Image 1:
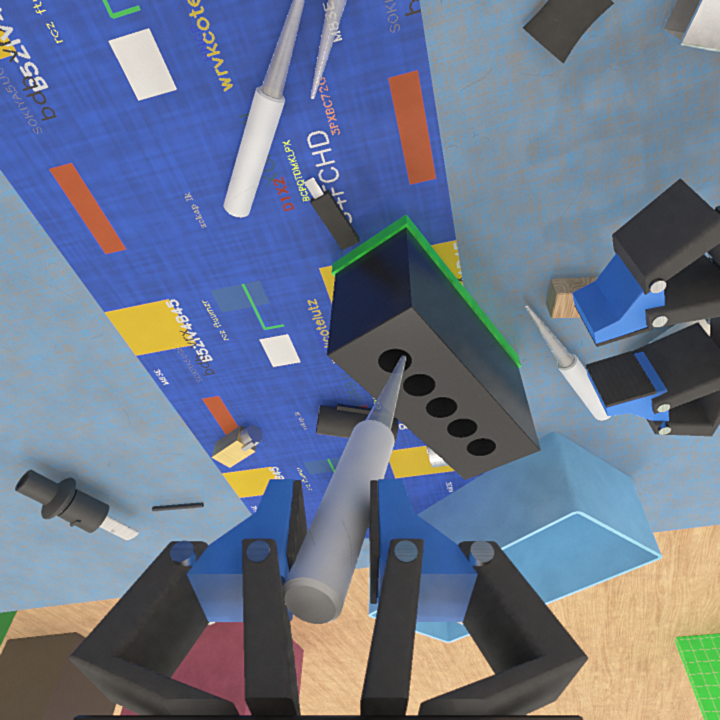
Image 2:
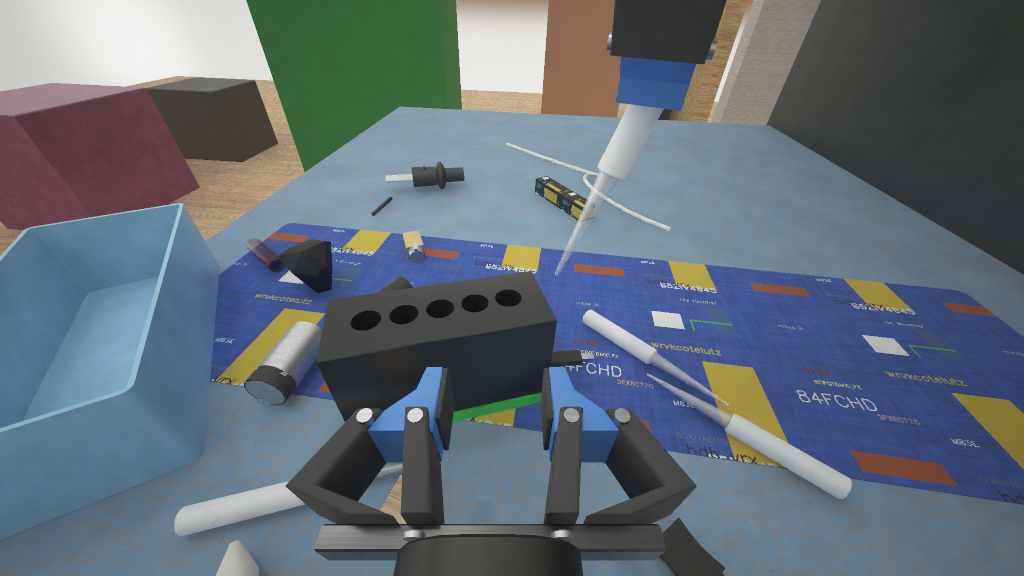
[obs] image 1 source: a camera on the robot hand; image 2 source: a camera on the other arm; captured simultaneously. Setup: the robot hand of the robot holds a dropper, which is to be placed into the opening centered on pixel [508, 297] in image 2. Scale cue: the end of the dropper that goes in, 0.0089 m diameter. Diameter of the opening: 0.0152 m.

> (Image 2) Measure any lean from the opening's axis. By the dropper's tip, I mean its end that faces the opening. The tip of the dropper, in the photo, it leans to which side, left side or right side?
left

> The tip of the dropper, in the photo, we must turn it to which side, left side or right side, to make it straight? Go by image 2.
right

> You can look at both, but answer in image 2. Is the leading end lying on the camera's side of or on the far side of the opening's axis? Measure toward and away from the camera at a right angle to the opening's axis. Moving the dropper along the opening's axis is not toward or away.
Camera's side

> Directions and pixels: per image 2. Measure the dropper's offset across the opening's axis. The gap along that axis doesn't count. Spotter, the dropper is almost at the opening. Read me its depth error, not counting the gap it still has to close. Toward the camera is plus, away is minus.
+9.5 mm

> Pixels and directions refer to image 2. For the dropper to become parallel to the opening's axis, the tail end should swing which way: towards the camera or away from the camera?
Towards

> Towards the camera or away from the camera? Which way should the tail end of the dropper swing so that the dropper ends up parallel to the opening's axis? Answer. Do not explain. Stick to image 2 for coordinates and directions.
Towards

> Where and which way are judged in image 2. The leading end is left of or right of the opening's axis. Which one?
Right

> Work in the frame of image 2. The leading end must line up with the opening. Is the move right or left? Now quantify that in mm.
Left, 24.4 mm
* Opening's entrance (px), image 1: [395, 361]
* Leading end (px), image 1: [403, 357]
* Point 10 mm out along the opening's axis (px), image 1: [395, 377]
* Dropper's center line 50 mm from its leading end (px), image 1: [376, 430]
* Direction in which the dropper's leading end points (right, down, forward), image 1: [0.23, -0.44, 0.87]
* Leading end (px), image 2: [556, 274]
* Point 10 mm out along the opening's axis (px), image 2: [508, 283]
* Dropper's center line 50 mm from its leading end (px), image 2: [605, 181]
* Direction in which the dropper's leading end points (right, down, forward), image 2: [-0.36, 0.78, 0.52]
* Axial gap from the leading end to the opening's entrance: 25.6 mm
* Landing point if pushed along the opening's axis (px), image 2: [551, 312]
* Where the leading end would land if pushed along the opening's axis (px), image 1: [401, 315]
